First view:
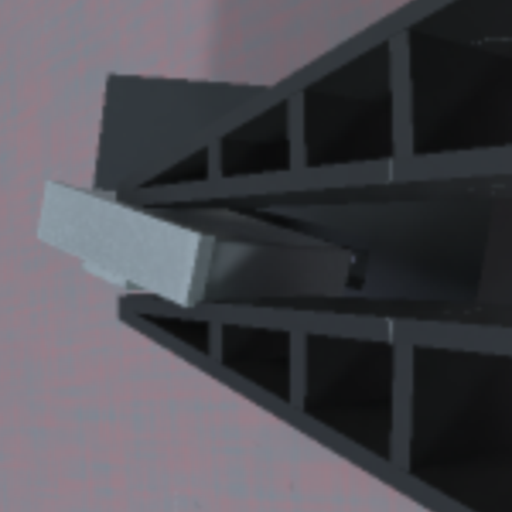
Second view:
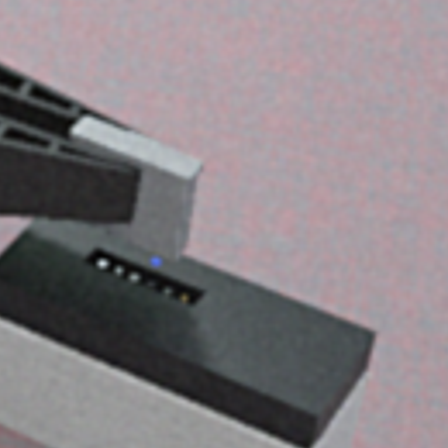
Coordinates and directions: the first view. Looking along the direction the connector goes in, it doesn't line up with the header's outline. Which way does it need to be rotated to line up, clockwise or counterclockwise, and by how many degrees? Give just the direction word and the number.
counterclockwise 2
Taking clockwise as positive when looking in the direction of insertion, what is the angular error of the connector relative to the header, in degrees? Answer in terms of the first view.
2°
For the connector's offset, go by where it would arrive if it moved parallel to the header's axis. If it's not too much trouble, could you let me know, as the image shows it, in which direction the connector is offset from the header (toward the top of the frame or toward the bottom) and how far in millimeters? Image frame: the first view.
Toward the bottom of the frame, 1.0 mm
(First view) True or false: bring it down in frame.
False
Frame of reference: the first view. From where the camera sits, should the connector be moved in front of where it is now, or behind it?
behind
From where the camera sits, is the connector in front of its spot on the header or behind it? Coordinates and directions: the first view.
in front
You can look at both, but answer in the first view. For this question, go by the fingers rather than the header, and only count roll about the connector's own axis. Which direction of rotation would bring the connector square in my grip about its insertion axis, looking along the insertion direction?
Counterclockwise
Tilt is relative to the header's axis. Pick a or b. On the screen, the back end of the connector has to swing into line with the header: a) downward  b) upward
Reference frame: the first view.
a
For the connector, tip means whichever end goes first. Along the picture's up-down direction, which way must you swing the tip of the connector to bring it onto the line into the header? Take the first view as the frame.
Upward
